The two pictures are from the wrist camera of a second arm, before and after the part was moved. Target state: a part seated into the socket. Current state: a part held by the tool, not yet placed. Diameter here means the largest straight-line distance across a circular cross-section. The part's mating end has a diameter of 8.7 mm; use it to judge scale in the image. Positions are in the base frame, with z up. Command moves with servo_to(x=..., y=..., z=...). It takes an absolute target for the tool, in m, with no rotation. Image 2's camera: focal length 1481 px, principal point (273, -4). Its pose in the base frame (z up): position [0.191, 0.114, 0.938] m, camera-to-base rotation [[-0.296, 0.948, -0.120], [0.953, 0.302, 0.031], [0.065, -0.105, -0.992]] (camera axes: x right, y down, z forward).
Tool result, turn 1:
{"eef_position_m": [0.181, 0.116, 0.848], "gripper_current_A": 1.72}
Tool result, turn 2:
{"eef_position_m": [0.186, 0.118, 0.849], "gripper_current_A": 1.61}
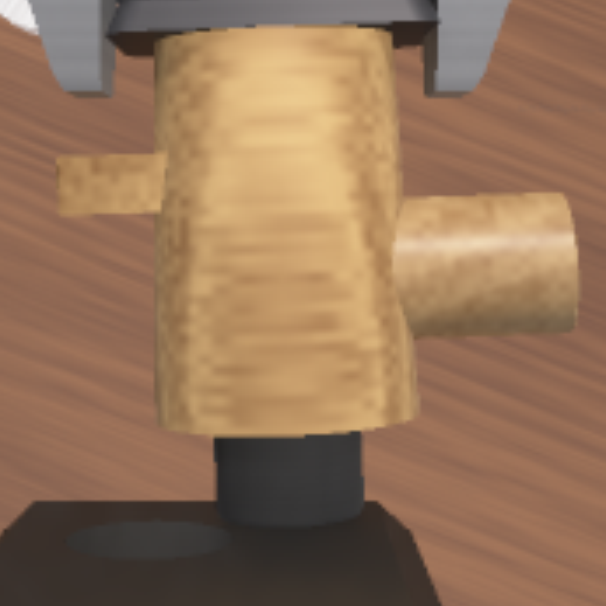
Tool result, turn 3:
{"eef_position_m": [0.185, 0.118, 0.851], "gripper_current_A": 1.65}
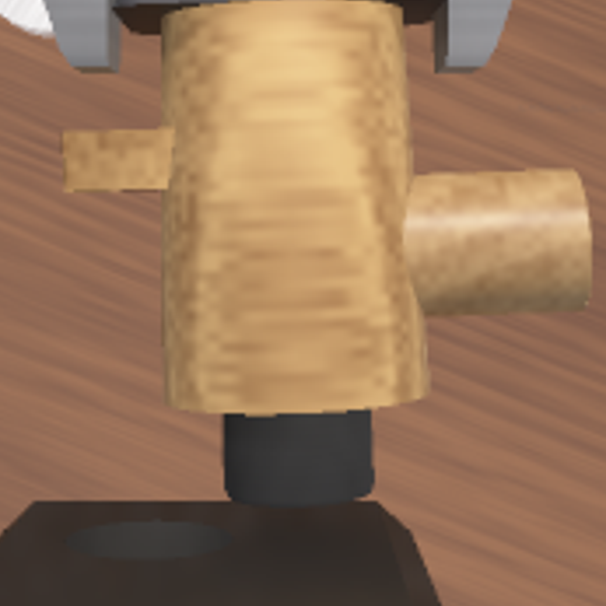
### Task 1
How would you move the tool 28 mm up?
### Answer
servo_to(x=0.185, y=0.118, z=0.879)

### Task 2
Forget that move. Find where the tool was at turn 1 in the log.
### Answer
[0.181, 0.116, 0.848]
